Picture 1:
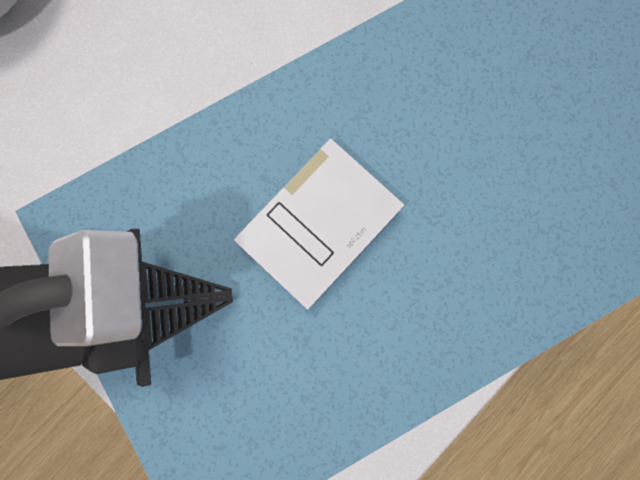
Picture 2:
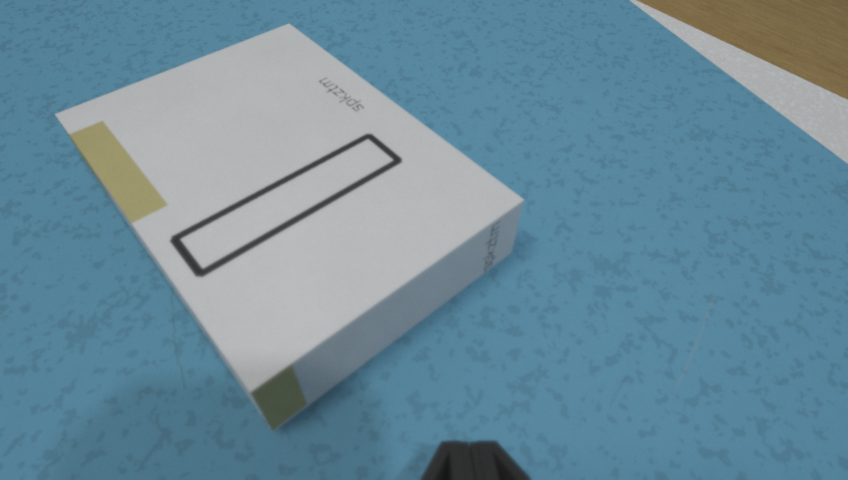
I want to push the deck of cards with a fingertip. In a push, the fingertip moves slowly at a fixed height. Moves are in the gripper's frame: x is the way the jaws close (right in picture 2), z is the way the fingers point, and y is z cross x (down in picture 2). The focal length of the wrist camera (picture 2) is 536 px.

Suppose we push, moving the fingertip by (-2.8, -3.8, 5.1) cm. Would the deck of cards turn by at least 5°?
Yes.

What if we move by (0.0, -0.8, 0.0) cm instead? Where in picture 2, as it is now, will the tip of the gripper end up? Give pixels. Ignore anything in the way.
(469, 416)
